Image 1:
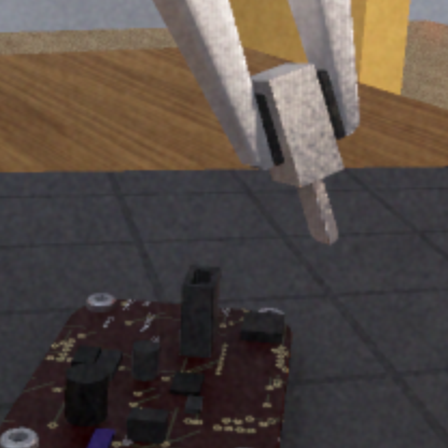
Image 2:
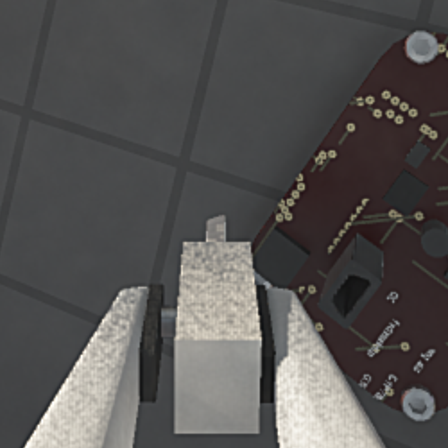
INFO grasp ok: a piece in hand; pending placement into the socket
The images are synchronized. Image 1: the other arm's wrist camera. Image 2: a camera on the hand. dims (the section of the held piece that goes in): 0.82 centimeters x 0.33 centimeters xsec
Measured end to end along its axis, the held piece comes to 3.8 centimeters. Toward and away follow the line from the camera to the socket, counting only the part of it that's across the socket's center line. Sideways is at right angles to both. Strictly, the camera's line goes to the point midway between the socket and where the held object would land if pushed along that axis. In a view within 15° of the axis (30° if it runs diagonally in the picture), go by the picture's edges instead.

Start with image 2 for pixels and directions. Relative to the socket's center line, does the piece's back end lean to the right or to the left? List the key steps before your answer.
Tip at (215, 232)
30 mm back along its center line: (217, 344)
If it were straight, that would be at (152, 297)
The difference has a component of 78.3 px to the right
At about 7.49 px/mm, that's 78.3 / 7.49 = 10.5 mm
Its back end leans asin(10.5 / 30) = 20° that way, so its tip points to the left
=> right
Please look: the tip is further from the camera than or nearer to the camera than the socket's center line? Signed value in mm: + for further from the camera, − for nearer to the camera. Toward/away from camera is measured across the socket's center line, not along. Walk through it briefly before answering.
Image 2: tip at (215, 232), socket at (349, 294)
Image 1: tip at (327, 239), socket at (202, 276)
Let g be the gap along the axis, d the offset away from image 2's camera, and s the offset to the right in image 2
s ≈ -26.2 mm
In image 2 it looks -3.3 mm out along the axis: 0.38 g + 0.89 d + 0.25 s = -3.3
In image 1 it looks 8.8 mm out along the axis: 0.92 g + 0.38 d = 8.8
Solving: g = 9.8 mm, d = -0.5 mm
=> -0.5
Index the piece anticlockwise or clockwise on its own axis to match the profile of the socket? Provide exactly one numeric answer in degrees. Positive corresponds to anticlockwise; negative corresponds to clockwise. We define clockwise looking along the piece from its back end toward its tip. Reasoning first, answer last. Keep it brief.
Across its tip, its midline runs from (208, 232) to (222, 232)
Matched to the socket, that would run from (209, 228) to (221, 235)
So it's rolled about 31° anticlockwise
=> -31
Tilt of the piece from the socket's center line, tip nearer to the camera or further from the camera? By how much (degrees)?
3° nearer
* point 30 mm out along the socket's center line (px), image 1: (209, 141)
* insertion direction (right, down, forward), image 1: [-0.07, 0.96, 0.27]
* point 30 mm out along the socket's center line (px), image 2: (331, 378)
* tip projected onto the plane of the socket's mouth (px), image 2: (229, 217)
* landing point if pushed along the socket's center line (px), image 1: (323, 282)
